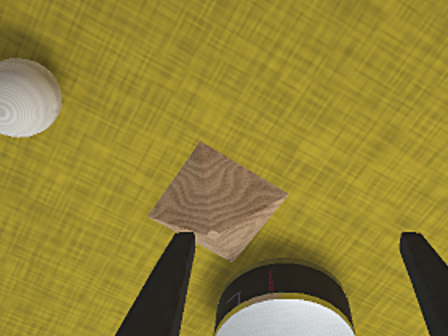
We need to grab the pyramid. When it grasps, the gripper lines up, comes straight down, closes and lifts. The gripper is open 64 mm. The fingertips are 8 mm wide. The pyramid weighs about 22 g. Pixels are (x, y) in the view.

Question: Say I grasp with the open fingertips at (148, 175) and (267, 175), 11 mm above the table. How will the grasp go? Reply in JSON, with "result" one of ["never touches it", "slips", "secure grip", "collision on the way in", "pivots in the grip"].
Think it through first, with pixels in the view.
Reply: Way in: clear.
The fingers overlap it by 3 mm from their tips.
They meet a corner or a slope.
That's too steep for friction to hold.
Answer: {"result": "slips"}
